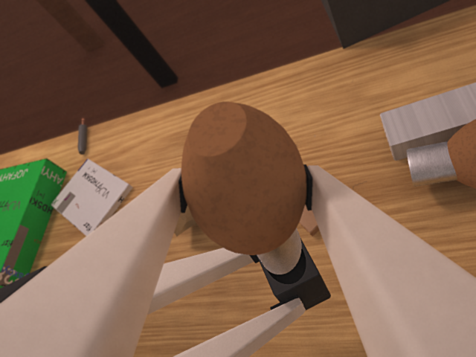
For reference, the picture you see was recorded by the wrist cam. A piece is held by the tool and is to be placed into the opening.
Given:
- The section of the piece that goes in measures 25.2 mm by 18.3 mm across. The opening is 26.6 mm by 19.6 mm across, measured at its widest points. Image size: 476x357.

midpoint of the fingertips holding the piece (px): (245, 180)
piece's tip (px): (280, 247)
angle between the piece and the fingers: 60 degrees
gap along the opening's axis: 24.5 mm
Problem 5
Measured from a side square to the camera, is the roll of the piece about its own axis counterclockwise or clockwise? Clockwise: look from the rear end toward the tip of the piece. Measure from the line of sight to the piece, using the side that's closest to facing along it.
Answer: clockwise
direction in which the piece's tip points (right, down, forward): [0.32, 0.59, 0.74]
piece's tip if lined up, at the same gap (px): (269, 235)
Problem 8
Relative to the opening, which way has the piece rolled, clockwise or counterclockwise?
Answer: clockwise
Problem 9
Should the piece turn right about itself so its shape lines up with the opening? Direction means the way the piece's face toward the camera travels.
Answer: yes
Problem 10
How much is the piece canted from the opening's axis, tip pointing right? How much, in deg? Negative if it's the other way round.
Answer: -2
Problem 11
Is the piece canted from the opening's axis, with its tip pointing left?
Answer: yes
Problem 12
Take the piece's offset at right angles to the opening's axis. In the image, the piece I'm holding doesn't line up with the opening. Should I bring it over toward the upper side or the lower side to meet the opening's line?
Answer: upper
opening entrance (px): (284, 258)
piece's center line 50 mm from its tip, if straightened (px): (238, 180)
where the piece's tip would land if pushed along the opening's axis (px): (294, 270)
